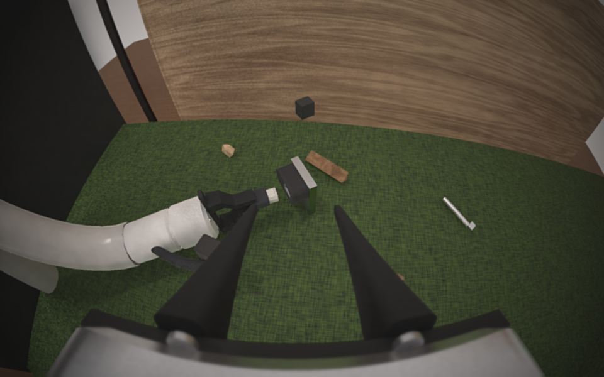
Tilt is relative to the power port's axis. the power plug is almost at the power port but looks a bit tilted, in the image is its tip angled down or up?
its tip is angled down.
